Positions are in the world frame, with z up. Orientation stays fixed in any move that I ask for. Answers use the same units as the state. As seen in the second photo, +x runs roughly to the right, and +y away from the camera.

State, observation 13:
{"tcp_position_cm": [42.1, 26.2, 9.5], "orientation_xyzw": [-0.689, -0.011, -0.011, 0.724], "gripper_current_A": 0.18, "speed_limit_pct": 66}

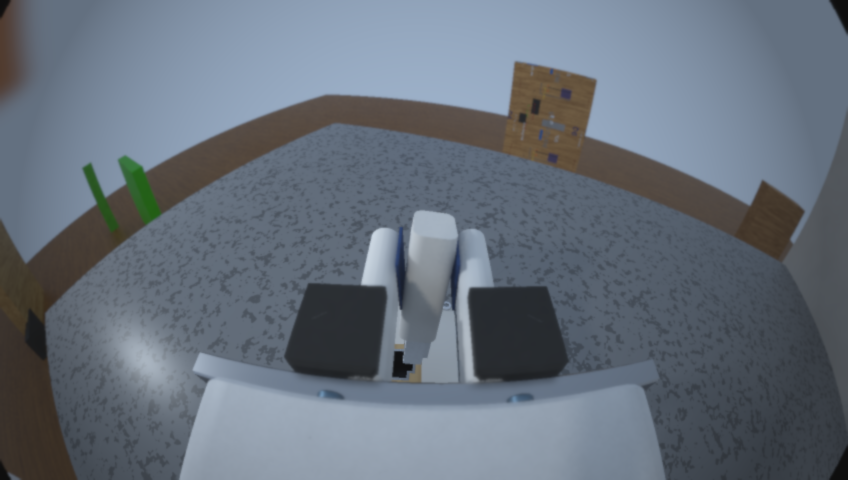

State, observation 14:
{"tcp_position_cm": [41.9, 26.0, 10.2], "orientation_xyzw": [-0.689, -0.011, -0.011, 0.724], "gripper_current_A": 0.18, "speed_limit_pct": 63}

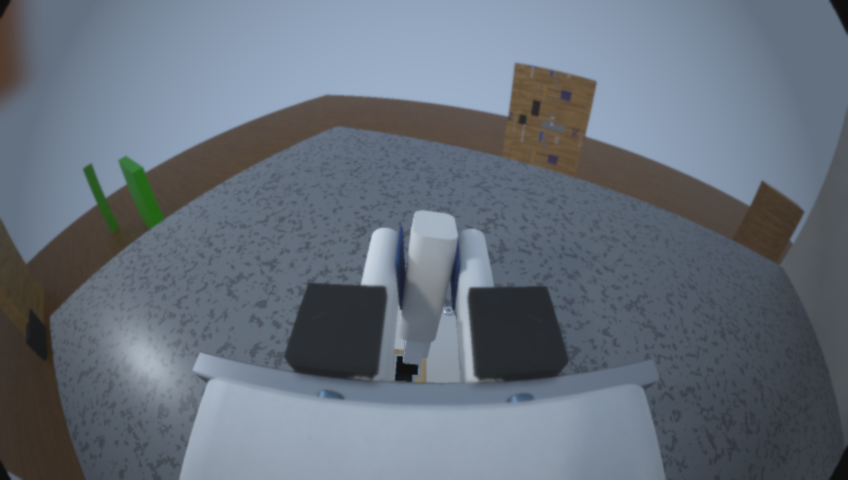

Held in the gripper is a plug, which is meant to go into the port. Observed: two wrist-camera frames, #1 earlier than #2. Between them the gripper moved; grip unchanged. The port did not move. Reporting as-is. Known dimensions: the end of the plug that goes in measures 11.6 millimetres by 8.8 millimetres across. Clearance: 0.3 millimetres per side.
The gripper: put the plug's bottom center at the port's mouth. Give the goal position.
[41.6, 26.1, 8.5]
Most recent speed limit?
63%
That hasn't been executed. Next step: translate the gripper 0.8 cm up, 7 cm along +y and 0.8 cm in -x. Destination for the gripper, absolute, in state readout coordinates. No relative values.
[41.1, 33.0, 11.0]
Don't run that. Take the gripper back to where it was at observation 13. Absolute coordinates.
[42.1, 26.2, 9.5]
